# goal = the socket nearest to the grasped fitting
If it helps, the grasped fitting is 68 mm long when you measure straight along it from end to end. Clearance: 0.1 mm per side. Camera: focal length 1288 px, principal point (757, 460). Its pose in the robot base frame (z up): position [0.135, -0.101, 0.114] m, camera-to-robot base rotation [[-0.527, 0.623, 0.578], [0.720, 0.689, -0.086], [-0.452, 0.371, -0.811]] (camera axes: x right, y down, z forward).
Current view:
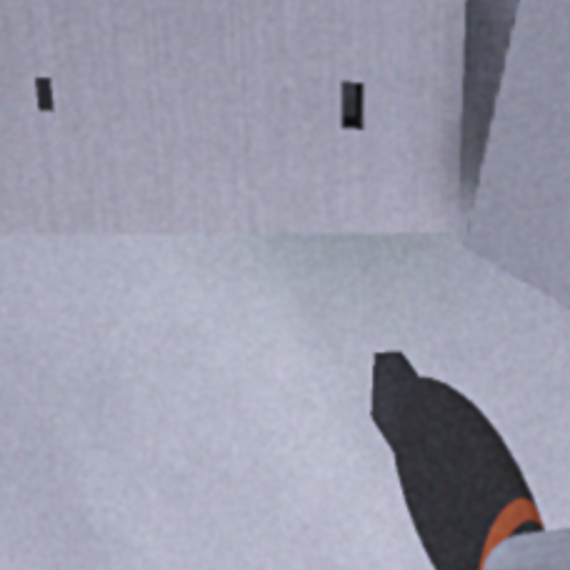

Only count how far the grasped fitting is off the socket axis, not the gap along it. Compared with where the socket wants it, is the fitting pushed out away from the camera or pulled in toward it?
Pulled in

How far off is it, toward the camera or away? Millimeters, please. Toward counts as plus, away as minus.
+4.5 mm

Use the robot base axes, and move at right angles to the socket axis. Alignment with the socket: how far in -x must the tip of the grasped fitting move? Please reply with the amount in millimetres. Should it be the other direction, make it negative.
0.5

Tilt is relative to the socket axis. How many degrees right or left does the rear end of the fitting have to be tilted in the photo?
6.7° left.

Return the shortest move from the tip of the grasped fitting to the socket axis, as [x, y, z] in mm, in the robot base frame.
[-0.5, 5.0, -5.7]

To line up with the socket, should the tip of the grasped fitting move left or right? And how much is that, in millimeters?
6.1 mm right

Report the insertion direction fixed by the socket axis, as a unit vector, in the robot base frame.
[0.35, -0.69, -0.64]

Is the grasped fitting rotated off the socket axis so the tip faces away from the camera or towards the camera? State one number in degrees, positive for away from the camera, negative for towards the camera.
-3.8

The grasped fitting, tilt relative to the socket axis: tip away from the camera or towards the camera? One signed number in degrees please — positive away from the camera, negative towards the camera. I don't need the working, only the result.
-3.8

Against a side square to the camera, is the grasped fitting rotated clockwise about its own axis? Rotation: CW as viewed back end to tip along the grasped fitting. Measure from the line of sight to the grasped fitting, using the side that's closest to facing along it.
Yes
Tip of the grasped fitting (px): (384, 382)
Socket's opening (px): (352, 105)
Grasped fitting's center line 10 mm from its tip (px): (443, 469)
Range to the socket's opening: 13.9 cm
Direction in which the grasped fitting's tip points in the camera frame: [-0.51, -0.49, 0.71]
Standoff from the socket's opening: 64.6 mm
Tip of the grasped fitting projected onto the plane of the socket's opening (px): (272, 84)
